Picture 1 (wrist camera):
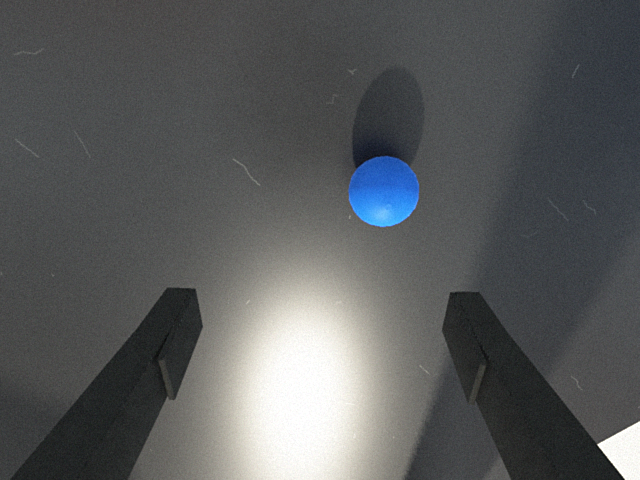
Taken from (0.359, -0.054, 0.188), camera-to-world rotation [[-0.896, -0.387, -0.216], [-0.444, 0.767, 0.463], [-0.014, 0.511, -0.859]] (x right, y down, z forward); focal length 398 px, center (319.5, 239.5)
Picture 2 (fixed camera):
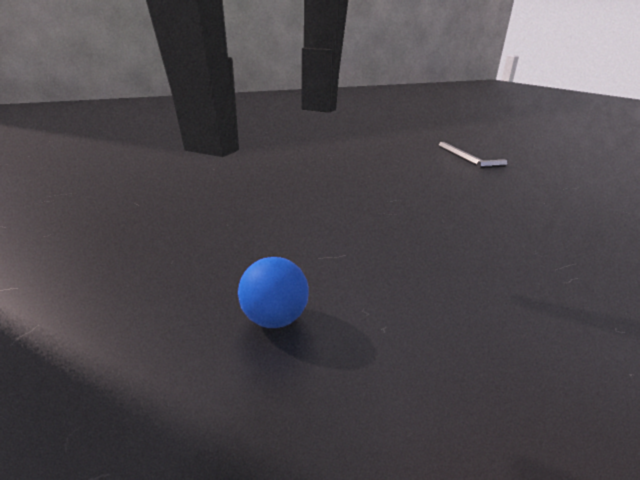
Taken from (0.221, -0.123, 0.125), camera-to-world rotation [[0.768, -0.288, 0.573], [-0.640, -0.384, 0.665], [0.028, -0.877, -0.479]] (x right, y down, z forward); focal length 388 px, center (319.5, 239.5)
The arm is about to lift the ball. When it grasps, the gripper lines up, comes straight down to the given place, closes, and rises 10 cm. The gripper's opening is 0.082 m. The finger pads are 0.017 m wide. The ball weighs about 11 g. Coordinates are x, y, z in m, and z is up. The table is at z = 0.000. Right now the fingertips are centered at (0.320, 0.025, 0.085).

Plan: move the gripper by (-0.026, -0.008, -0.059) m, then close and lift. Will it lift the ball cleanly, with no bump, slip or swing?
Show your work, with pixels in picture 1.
Open fingertips: (292, 232) and (468, 234)
Their height above the table: 0.026 m
Way in: clear.
The fingers overlap it by 0.004 m from their tips.
They meet a corner or a slope.
That's too steep for friction to hold.
Answer: No.

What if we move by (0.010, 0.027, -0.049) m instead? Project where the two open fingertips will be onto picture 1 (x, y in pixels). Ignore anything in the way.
(190, 271) and (366, 273)

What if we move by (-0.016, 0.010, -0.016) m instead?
(242, 312) and (454, 315)

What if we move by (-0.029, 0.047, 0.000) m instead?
(233, 412) and (436, 415)

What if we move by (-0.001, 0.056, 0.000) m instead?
(159, 404) and (364, 407)

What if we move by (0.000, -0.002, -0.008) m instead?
(207, 289) and (442, 292)

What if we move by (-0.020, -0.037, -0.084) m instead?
(309, 155) and (479, 157)

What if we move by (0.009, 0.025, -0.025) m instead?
(176, 301) and (375, 304)
